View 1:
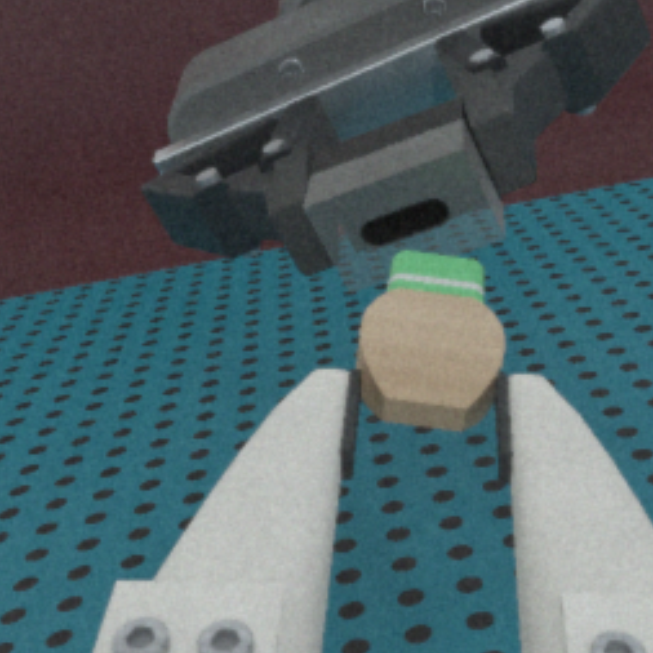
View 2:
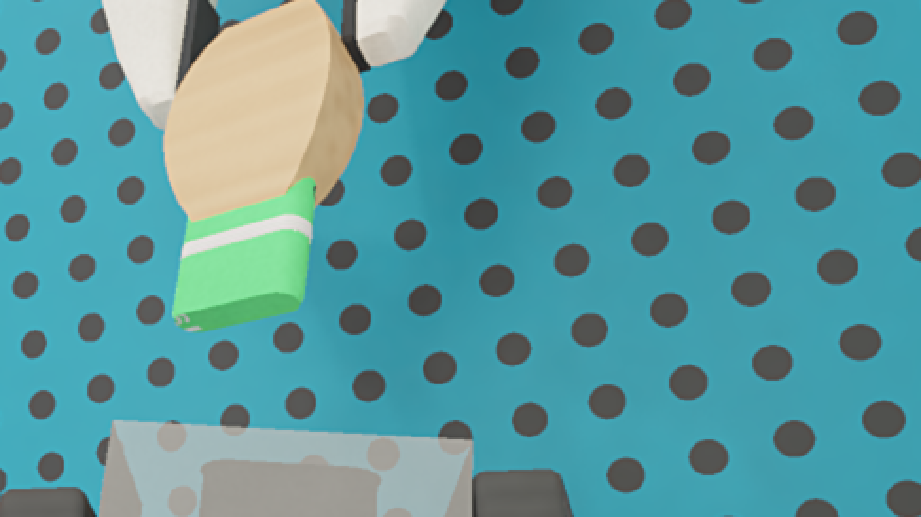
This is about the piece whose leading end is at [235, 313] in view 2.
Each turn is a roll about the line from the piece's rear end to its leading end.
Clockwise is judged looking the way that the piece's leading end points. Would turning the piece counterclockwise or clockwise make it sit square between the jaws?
counterclockwise

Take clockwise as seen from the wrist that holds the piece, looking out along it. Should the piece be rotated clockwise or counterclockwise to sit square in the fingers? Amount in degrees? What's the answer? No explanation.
counterclockwise, 6°

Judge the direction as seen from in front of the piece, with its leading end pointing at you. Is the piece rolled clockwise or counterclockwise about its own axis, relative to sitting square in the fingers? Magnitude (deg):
counterclockwise, 6°

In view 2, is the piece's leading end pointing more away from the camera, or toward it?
toward
